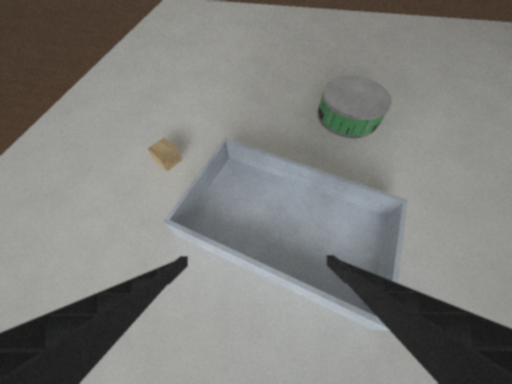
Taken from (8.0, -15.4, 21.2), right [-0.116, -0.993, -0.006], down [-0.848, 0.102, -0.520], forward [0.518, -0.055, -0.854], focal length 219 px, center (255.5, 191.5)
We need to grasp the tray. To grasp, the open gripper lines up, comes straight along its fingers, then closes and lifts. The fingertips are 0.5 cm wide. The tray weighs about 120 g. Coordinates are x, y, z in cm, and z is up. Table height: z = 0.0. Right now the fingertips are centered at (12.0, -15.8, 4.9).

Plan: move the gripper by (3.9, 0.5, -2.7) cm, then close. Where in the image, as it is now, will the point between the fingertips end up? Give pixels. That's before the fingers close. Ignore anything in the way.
(247, 225)

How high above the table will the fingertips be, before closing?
2.2 cm

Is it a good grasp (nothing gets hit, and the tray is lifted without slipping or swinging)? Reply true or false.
false
